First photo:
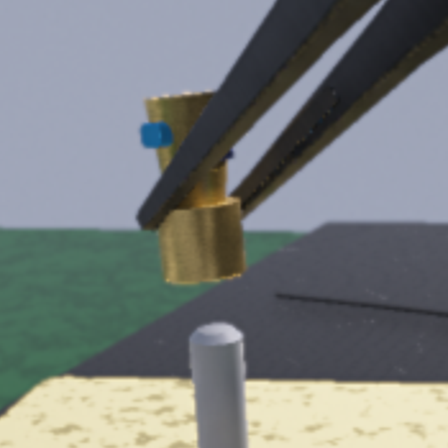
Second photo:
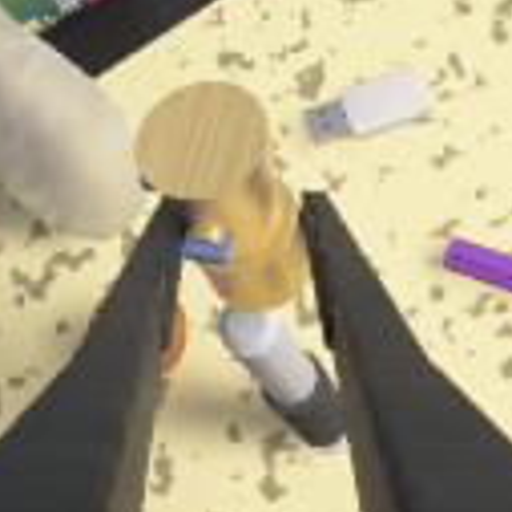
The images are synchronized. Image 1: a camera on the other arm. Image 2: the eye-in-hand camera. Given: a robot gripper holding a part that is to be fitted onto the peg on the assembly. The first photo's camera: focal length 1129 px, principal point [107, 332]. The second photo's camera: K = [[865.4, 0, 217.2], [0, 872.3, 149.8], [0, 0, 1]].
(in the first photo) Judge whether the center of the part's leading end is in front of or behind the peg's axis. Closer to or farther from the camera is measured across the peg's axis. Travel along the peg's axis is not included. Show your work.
The first photo: lower end at [204, 274], peg at [214, 328]
The second photo: lower end at [260, 261], peg at [246, 321]
Let g be the gap along the axis, d the offset away from the first photo's camera, and s the offset to the right in the first photo
s ≈ -1.3 mm
In the first photo it looks 11.8 mm out along the axis: 0.96 g + 0.27 d = 11.8
In the second photo it looks 8.0 mm across the axis (right is positive): 0.99 d + 0.16 s = 8.0
Solving: g = 10.0 mm, d = 8.3 mm
So: behind

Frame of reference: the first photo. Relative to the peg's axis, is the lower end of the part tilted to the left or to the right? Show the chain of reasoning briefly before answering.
Lower end at [204, 274]
30 mm back along its center line: [190, 134]
If it were straight, that would be at [194, 135]
The difference has a component of 3.9 px to the left
At about 4.79 px/mm, that's 3.9 / 4.79 = 0.8 mm
Its top leans asin(0.8 / 30) = 2° that way, so its lower end points to the right
So: right

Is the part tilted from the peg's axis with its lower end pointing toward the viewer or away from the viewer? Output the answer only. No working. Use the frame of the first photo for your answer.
toward

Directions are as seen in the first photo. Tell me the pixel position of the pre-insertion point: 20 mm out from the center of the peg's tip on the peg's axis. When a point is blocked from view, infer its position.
[208, 235]

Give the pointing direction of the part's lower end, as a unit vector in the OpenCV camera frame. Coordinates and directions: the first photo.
[0.12, 0.97, 0.21]

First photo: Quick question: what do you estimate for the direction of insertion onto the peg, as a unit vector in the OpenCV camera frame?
[0.10, 0.96, 0.27]

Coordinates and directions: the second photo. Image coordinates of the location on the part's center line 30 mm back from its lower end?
[216, 170]

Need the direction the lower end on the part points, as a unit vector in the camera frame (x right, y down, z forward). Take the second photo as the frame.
[0.24, 0.52, 0.82]

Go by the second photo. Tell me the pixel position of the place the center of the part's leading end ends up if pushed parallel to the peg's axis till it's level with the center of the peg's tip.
[272, 281]

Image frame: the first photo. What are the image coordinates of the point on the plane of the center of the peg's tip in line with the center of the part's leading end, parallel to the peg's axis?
[208, 318]

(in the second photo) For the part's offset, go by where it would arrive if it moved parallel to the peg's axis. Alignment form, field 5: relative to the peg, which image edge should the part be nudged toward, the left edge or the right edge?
Left edge

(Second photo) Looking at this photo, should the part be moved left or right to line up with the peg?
It should be moved left.
